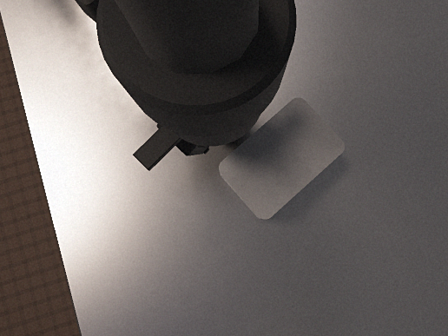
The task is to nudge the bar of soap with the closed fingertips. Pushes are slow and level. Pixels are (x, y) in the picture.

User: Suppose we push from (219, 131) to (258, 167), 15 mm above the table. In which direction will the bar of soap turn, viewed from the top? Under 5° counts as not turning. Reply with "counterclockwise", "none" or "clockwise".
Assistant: counterclockwise
